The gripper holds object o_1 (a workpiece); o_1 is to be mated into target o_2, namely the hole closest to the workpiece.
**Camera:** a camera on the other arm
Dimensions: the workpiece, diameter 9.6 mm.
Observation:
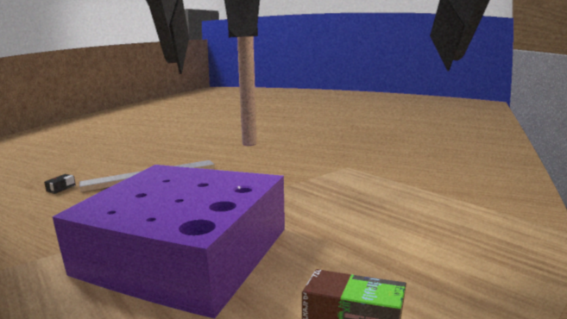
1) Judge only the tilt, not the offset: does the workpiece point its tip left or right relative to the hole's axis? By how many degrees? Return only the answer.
0 degrees

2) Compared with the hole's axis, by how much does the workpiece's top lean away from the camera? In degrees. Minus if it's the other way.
1

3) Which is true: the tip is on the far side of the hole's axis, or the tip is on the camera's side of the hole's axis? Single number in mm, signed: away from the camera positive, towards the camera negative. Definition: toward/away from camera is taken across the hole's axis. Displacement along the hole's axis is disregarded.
6

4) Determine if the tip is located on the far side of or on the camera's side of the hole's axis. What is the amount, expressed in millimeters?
far side, 6 mm

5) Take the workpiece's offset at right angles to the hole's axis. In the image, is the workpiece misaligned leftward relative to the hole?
No

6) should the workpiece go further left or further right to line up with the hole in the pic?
further left

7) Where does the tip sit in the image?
(249, 144)

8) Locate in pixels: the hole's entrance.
(243, 189)

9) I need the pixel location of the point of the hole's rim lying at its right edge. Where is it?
(252, 188)

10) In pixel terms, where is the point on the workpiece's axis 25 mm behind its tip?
(247, 106)

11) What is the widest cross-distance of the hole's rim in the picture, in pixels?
18 px

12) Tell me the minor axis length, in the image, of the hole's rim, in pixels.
6 px

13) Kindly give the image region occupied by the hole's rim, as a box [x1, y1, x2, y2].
[234, 186, 252, 192]

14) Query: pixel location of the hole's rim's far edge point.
(243, 186)

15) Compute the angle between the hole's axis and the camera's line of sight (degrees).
70 degrees

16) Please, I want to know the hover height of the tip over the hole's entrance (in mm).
28 mm

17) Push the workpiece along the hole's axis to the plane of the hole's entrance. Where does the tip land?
(251, 185)

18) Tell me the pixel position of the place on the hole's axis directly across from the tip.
(241, 147)

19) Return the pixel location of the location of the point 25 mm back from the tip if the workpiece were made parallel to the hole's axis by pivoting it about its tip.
(247, 106)

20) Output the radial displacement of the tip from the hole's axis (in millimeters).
8 mm
